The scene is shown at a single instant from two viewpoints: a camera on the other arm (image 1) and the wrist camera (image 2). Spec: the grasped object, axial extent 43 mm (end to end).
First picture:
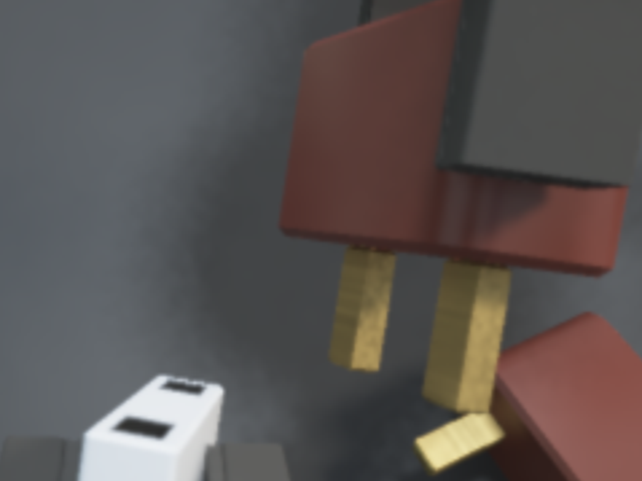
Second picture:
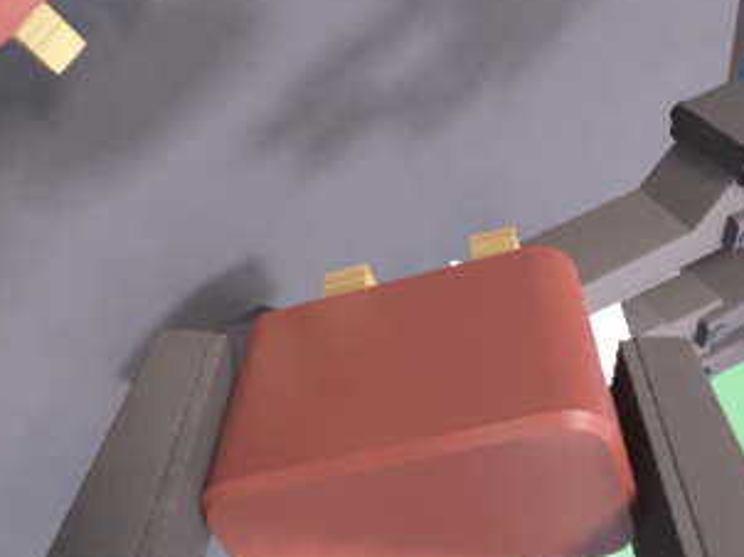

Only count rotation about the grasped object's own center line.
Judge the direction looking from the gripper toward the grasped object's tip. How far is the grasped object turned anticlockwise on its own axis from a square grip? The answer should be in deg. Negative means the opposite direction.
+19
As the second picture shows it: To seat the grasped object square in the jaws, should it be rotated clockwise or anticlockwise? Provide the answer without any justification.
clockwise
